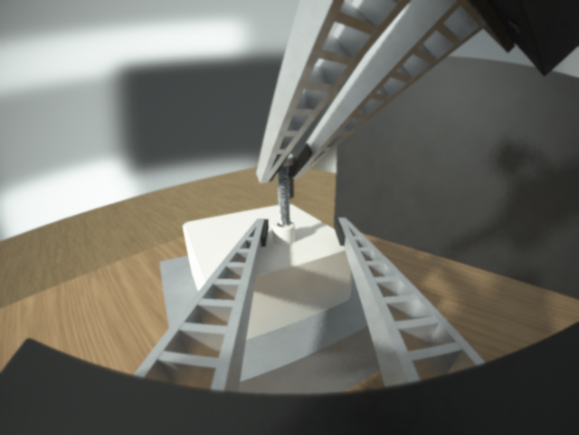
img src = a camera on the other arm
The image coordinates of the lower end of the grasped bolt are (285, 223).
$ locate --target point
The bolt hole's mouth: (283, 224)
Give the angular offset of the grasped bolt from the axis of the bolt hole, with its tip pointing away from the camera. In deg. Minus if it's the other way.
4
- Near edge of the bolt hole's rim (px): (283, 226)
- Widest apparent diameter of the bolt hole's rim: 13 px
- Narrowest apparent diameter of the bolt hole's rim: 5 px
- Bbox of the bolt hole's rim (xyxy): [276, 221, 290, 226]
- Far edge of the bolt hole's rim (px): (283, 221)
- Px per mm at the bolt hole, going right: 1.9
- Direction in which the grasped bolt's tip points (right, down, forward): [0.03, 0.91, 0.42]

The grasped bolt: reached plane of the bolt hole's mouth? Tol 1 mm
Yes
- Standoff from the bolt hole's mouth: 0 mm
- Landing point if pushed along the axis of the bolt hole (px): (285, 223)
